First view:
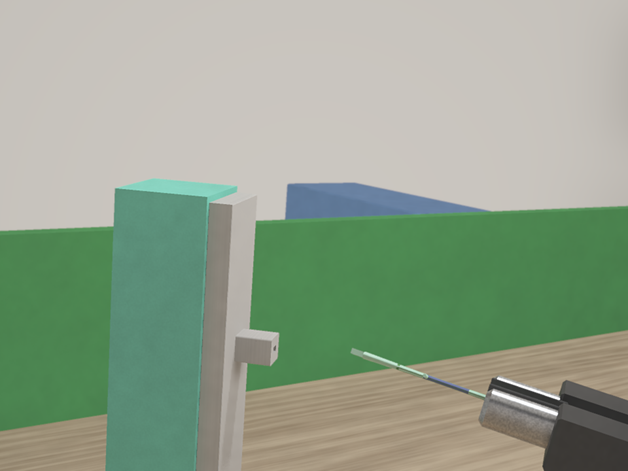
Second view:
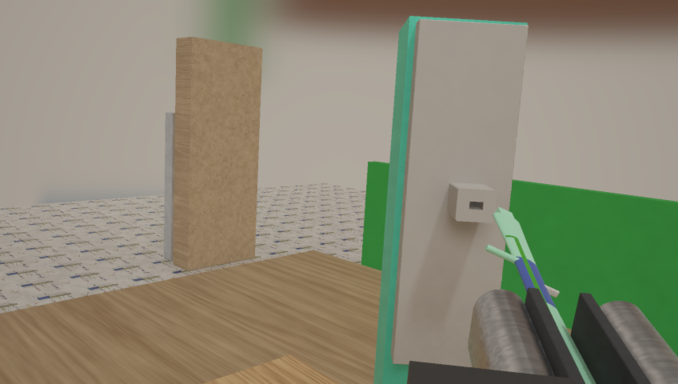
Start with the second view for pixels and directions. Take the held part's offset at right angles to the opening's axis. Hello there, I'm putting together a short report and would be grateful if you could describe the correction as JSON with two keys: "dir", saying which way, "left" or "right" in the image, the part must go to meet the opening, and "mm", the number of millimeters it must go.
{"dir": "right", "mm": 0.7}
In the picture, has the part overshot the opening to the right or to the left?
It has overshot to the left.
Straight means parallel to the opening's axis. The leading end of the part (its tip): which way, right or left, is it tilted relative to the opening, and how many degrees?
Right, 7°
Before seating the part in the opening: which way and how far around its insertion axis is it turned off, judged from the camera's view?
clockwise 21°
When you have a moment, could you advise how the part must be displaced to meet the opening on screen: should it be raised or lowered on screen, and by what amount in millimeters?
Lowered, 3.4 mm
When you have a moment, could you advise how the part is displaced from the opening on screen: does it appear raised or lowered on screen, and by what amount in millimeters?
Raised, 3.4 mm
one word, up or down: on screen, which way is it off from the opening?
up
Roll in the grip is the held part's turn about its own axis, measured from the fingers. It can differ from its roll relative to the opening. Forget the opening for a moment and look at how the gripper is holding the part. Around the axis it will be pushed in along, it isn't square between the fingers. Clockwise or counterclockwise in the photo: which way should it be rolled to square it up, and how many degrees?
counterclockwise, 20 degrees
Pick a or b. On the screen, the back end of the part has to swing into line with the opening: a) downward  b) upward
b
